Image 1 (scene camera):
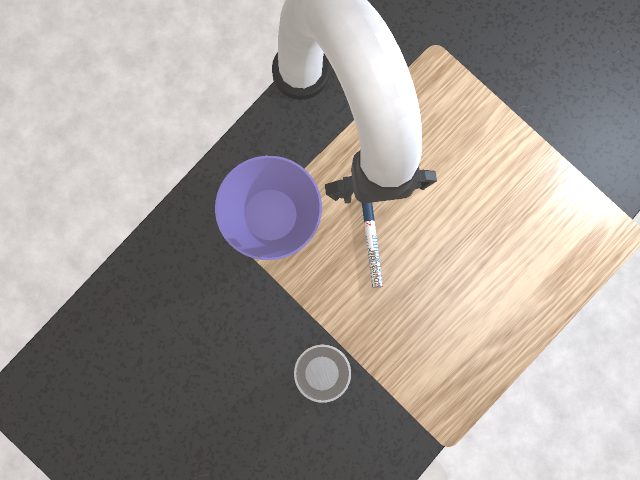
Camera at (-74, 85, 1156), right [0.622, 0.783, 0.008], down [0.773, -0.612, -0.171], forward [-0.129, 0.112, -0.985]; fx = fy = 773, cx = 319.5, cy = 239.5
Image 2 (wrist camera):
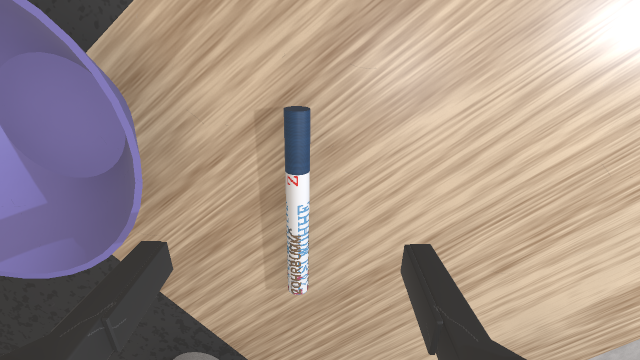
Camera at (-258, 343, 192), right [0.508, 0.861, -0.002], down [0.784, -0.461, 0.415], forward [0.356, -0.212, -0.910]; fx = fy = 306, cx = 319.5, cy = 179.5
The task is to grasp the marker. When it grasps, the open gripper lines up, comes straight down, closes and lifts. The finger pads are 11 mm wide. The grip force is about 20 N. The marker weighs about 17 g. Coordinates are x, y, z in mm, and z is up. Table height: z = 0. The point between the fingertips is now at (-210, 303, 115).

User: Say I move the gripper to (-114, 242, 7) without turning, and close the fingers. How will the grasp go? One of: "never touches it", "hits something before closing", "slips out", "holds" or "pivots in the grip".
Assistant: holds

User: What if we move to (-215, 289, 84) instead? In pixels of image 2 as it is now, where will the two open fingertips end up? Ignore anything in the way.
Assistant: (169, 211) and (348, 213)

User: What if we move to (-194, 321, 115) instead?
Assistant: (246, 265) and (474, 268)

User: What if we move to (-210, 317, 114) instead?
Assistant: (207, 234) and (443, 237)

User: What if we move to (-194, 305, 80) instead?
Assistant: (234, 227) and (402, 229)
